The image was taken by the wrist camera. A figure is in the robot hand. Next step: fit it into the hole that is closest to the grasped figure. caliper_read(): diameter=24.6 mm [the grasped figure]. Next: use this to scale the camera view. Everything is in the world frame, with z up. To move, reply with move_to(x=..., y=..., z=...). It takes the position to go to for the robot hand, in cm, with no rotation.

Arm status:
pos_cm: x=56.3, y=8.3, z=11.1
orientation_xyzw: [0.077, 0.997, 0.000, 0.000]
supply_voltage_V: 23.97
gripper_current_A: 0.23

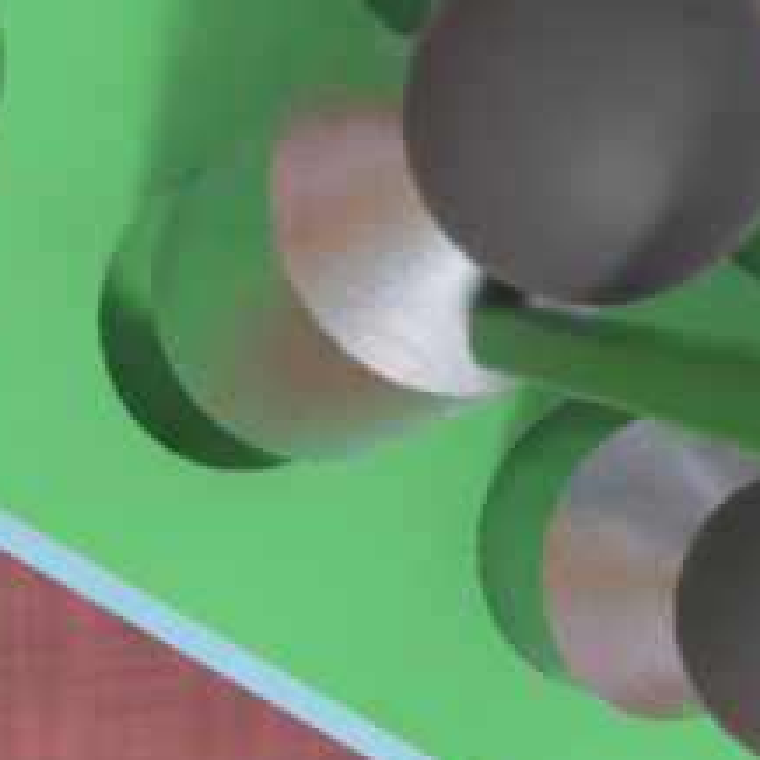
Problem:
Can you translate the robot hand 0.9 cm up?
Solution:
move_to(x=56.3, y=8.3, z=12.0)
